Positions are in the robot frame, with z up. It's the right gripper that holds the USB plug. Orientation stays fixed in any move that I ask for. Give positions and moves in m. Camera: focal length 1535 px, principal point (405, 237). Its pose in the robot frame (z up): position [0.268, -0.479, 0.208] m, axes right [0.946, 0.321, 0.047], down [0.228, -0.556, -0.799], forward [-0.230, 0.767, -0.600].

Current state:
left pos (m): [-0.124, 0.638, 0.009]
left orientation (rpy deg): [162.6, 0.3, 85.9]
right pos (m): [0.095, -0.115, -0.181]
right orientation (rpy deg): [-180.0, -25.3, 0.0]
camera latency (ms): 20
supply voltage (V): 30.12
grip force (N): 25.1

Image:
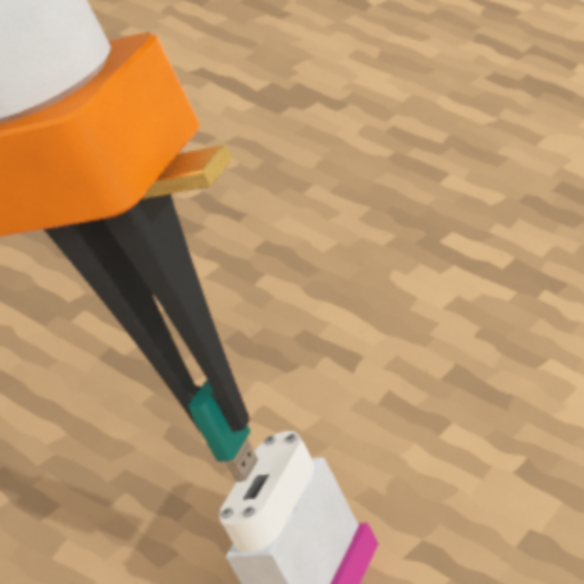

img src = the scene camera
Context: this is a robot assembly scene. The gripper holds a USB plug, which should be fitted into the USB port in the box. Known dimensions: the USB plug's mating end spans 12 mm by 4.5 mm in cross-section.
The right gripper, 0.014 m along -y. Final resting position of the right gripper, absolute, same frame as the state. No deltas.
[0.095, -0.129, -0.181]
